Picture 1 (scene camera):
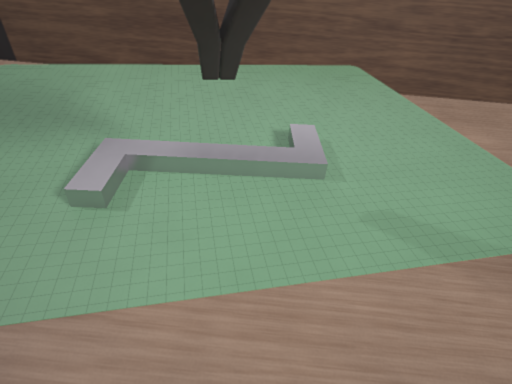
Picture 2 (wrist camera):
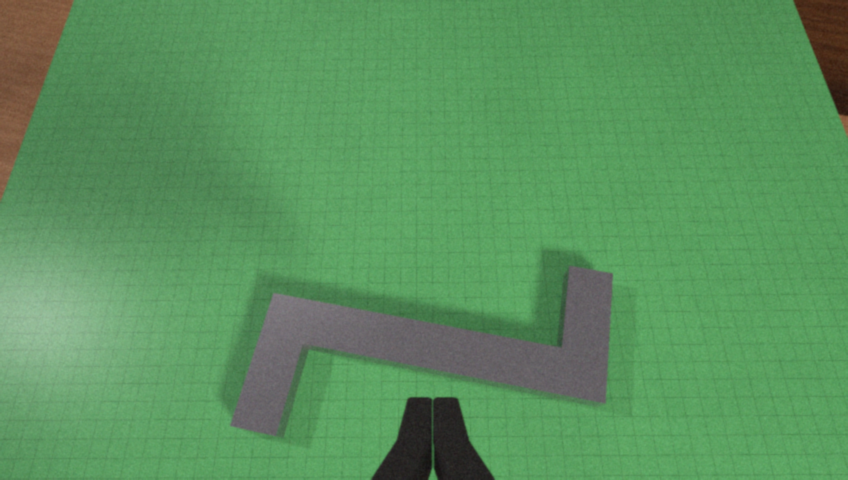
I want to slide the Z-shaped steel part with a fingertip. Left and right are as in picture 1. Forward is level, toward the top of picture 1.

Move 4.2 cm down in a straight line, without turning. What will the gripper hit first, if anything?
Nothing
